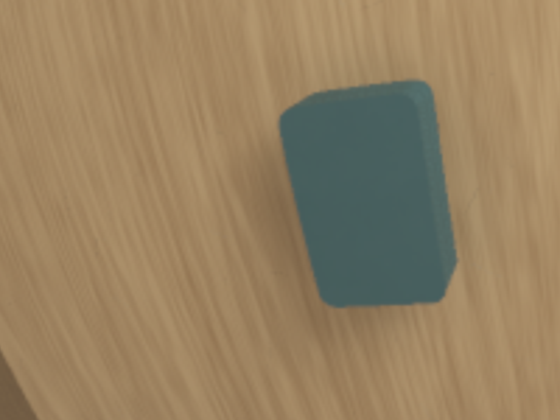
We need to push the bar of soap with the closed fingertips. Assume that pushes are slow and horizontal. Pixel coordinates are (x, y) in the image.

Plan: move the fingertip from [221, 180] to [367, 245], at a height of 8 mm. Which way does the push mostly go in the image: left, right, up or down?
right

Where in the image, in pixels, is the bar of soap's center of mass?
[372, 196]

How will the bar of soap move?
It slides, and turns counterclockwise by about 30° (seen from above).
